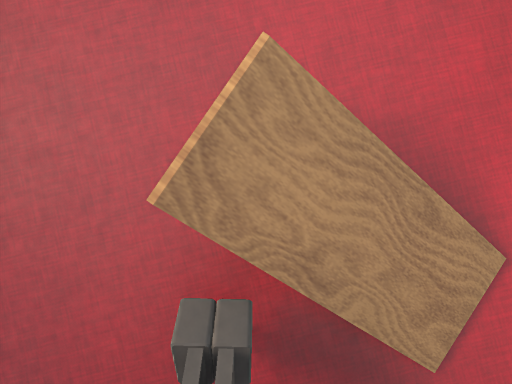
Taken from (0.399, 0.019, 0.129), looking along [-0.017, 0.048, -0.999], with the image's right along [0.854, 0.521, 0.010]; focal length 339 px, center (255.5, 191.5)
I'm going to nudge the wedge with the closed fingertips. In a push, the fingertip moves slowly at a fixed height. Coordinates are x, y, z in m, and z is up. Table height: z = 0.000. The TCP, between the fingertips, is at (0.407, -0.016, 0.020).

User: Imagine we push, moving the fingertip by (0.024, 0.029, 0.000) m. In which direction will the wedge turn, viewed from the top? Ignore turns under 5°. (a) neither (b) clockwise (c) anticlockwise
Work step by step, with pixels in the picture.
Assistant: The push goes from (217, 319) to (330, 281).
In the picture, it goes mostly right.
The center of mass is at (315, 206).
The push's line passes below the center of mass.
Pushing right, below the center of mass, turns it counterclockwise.
Answer: c
